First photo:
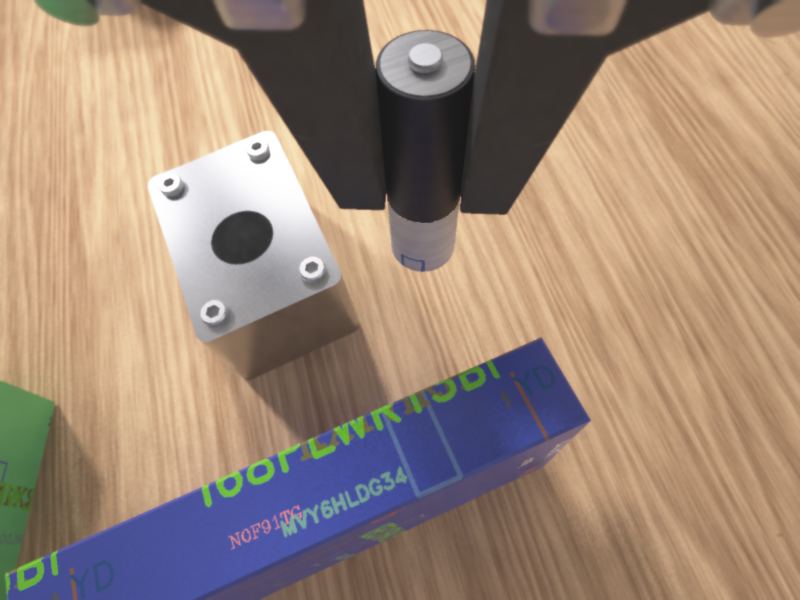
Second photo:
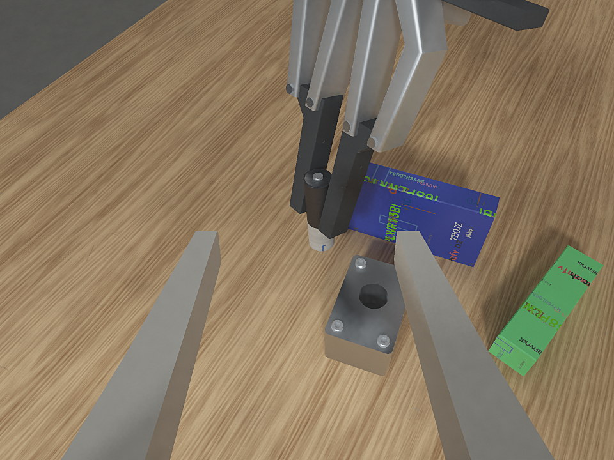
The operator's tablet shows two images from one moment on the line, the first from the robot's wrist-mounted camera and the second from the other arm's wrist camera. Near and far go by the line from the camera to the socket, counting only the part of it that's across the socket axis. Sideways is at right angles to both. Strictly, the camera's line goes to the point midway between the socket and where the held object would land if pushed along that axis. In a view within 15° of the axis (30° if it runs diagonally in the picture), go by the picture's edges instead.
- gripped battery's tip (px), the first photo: x=422, y=244
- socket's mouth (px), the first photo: x=242, y=236
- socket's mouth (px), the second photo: x=373, y=296
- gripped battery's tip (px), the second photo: x=321, y=241
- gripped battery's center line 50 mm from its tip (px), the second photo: x=318, y=177
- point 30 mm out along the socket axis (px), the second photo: x=378, y=263
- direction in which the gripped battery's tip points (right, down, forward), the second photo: [0.06, 0.64, 0.76]
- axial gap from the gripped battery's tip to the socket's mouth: 1.4 mm
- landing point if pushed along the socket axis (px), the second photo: x=321, y=243
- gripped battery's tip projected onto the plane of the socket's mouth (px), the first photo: x=423, y=248
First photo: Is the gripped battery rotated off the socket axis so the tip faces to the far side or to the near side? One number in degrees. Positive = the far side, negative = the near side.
1
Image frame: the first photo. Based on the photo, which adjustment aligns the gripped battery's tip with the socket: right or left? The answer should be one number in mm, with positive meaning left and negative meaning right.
38.4
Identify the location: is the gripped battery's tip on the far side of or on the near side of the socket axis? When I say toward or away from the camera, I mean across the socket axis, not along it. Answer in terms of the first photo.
near side
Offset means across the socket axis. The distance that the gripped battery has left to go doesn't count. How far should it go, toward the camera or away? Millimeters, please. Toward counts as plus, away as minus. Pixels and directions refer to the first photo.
-20.3 mm
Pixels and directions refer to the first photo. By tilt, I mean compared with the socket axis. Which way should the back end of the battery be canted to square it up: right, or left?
It should be canted left.
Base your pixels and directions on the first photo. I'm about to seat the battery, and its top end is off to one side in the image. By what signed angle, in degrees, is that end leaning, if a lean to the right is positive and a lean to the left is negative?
3°
